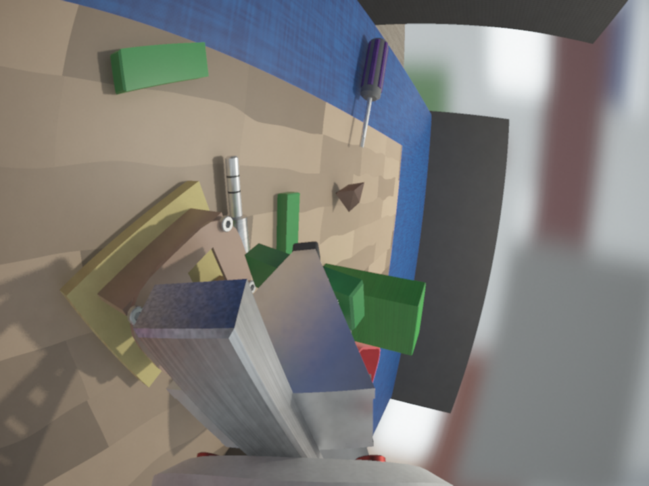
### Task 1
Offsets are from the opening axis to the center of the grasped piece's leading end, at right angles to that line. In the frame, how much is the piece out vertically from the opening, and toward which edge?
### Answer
10.4 mm, toward the top edge

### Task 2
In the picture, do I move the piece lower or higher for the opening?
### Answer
Move it lower in the picture.

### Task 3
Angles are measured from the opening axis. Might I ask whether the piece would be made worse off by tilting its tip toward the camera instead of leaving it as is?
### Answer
No

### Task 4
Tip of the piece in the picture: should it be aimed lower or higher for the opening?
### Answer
lower

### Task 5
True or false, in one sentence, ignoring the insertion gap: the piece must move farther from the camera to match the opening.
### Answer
False, it must not move farther from the camera.

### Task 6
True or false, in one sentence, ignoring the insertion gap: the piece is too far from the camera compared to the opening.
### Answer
True, it is too far from the camera.

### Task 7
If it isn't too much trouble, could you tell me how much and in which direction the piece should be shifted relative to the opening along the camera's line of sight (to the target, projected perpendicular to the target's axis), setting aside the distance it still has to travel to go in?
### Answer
3.9 mm toward the camera
